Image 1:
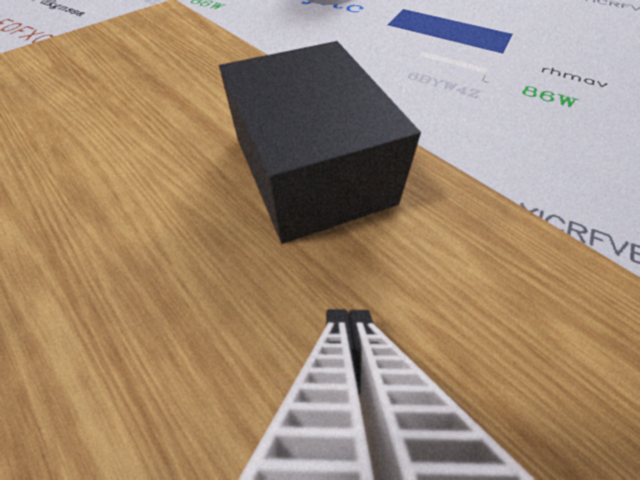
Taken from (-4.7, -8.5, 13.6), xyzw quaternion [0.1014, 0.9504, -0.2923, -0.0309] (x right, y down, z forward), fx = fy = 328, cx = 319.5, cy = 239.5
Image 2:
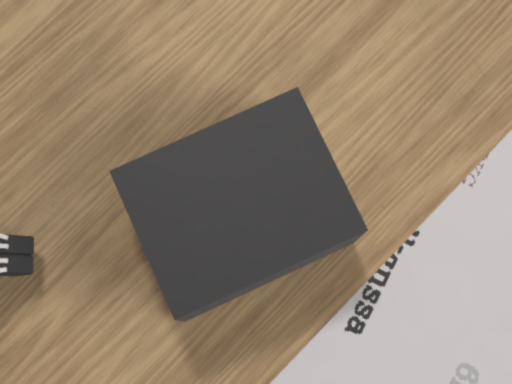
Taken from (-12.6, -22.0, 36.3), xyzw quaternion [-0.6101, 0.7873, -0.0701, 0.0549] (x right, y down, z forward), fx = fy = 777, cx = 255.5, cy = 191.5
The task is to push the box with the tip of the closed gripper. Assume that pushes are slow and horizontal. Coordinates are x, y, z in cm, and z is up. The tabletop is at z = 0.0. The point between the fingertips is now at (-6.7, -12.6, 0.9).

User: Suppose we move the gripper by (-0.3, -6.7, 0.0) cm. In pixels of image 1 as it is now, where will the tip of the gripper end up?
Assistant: (318, 201)

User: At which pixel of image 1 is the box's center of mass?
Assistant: (311, 136)

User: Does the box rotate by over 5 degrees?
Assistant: No.

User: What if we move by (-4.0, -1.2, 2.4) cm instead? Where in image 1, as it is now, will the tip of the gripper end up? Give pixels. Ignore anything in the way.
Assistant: (446, 253)
